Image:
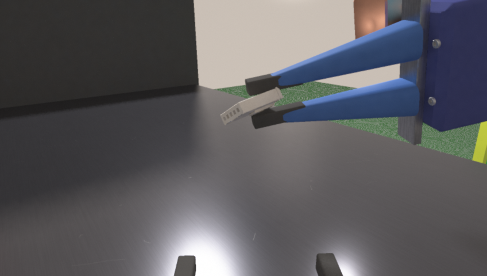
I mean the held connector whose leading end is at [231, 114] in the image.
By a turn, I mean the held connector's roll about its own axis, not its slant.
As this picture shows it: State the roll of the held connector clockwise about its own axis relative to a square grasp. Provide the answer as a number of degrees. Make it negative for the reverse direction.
-29

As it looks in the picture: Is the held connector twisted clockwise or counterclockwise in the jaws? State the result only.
Counterclockwise

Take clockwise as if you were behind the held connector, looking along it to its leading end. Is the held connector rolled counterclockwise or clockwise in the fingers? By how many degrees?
29° clockwise

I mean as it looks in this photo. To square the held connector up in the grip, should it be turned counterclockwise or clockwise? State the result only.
Clockwise
